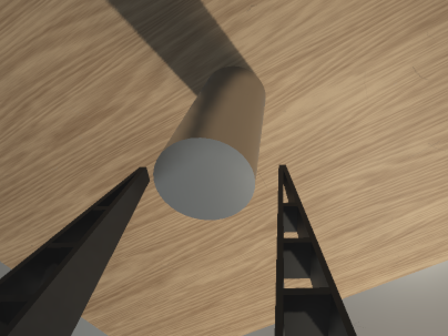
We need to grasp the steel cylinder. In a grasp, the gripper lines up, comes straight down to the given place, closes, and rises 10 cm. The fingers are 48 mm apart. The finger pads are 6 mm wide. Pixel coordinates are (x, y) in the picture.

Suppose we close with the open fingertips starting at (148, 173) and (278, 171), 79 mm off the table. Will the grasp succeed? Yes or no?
Yes
